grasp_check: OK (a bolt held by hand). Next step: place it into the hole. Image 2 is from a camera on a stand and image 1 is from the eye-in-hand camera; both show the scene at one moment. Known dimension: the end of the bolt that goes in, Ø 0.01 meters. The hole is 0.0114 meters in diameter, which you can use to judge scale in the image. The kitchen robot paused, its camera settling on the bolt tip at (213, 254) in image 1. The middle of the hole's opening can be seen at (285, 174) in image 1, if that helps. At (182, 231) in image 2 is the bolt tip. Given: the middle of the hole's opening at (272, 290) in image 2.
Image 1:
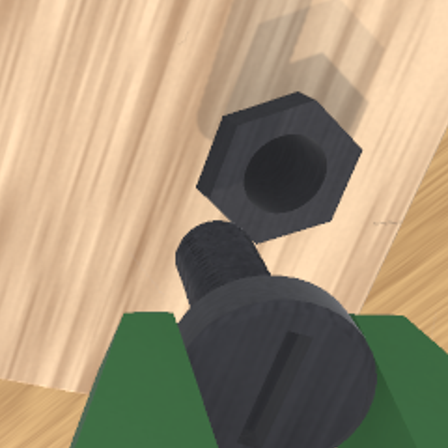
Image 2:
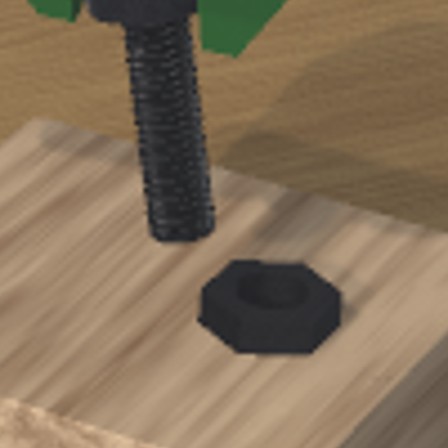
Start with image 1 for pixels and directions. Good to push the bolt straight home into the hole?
No. Swing the bolt's tail end 11.9° right, pivoting on its leading end. Shift the bolt 1.24 cm right and 0.80 cm up in the image. Then push it straight in.
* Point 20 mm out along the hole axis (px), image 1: (350, 217)
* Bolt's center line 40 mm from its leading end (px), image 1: (266, 373)
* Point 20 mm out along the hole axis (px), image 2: (285, 170)
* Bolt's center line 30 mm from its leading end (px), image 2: (158, 40)
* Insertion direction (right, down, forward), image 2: [-0.02, 0.85, 0.53]
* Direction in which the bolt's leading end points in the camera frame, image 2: [0.17, 0.88, 0.45]
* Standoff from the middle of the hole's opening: 1.13 cm
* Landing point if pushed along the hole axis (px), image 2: (176, 298)
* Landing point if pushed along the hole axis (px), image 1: (186, 228)
